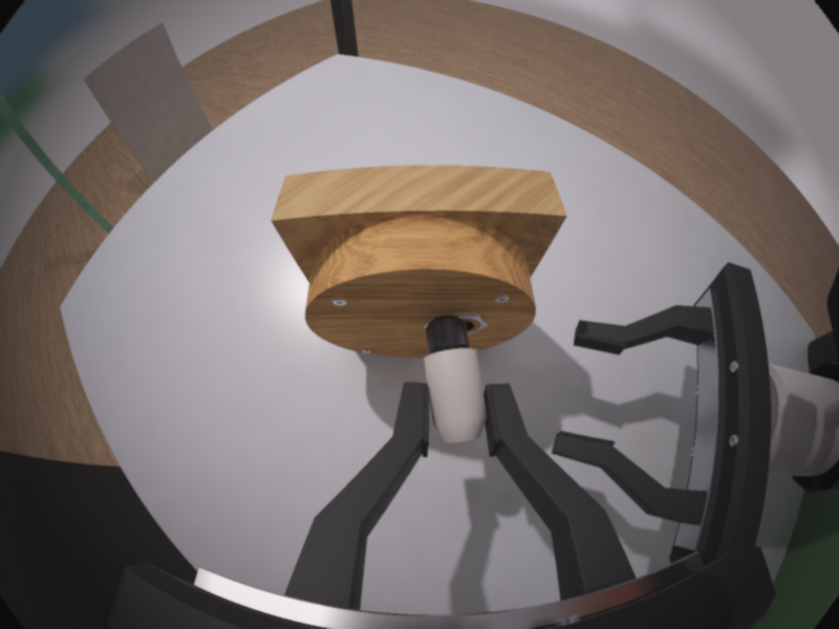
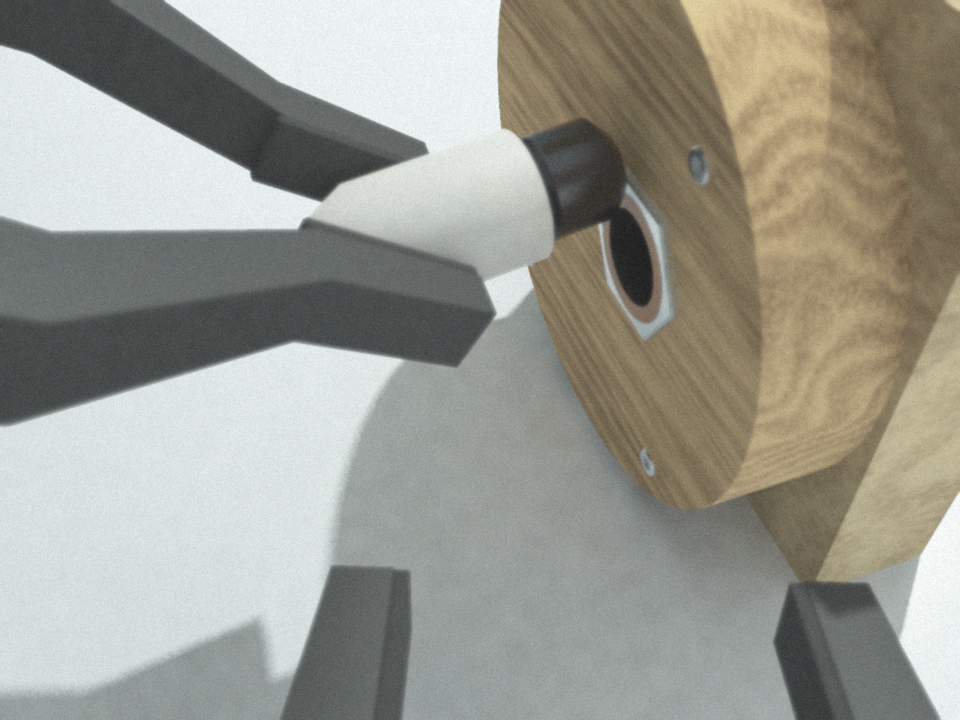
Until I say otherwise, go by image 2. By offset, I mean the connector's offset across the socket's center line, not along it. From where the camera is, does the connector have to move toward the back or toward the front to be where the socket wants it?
back
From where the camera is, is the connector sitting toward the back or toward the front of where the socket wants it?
front
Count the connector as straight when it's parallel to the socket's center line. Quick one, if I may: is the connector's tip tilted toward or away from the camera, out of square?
Away
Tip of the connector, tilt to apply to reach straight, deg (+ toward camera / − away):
3°
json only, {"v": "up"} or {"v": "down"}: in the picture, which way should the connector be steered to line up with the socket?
{"v": "down"}
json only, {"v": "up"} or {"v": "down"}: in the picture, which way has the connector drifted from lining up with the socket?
{"v": "up"}
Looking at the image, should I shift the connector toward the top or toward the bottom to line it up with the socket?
Shift it toward the bottom of the image.
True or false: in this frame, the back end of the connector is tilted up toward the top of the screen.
False
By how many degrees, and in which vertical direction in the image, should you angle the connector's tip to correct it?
6° down
